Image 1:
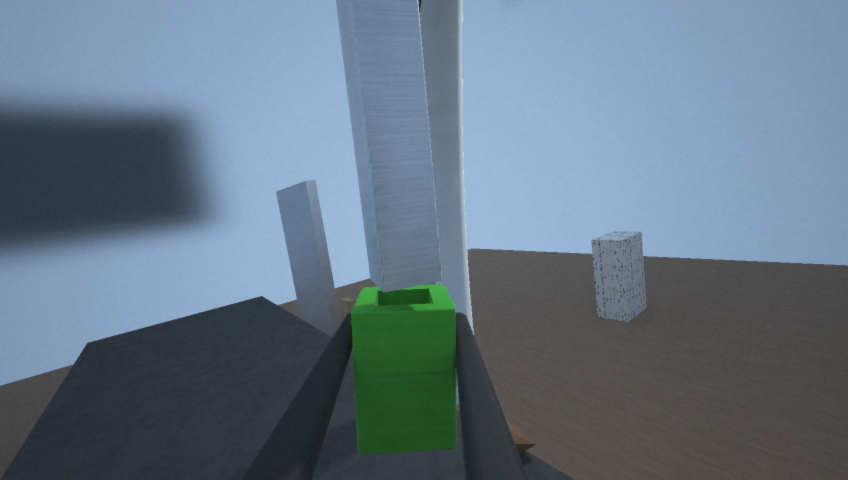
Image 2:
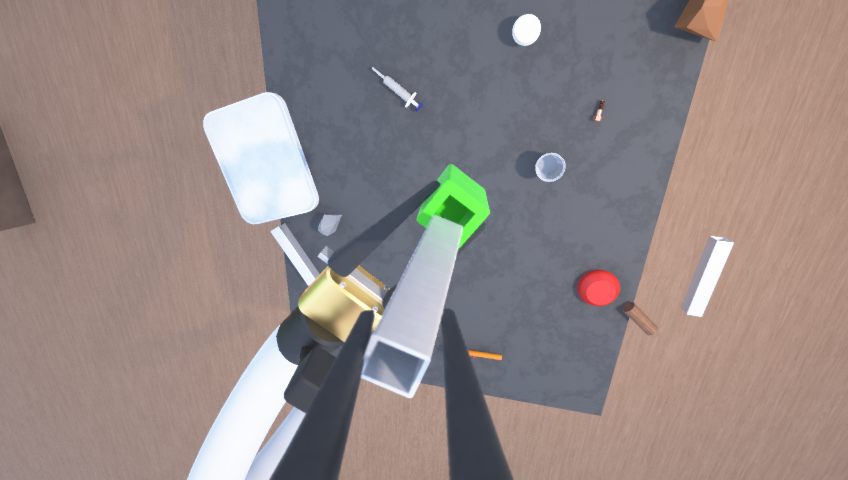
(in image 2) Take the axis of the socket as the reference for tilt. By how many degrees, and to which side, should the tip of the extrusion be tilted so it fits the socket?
5° to the left

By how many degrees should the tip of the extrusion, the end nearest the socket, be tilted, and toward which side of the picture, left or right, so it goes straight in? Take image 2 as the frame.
5° to the left

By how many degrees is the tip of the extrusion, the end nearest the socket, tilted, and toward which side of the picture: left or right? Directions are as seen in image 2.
5° to the right

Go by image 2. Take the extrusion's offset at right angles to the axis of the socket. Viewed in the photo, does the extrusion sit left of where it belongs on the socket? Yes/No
Yes

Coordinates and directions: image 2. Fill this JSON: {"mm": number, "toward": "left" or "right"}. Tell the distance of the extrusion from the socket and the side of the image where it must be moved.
{"mm": 5, "toward": "right"}

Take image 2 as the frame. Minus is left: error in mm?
-5 mm

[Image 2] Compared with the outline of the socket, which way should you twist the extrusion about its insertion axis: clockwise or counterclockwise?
Twist it clockwise.

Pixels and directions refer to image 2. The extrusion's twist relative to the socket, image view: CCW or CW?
CCW

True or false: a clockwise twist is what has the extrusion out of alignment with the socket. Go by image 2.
False

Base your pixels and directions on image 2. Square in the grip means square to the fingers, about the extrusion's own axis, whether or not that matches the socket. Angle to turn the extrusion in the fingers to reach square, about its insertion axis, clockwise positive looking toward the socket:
-21°

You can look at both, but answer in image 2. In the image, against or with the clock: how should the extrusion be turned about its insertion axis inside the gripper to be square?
against the clock

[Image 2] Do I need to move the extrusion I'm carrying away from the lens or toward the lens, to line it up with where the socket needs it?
I need to move it toward the lens.

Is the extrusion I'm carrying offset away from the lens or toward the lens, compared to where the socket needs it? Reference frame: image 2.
It's offset away from the lens.

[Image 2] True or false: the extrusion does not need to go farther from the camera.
True
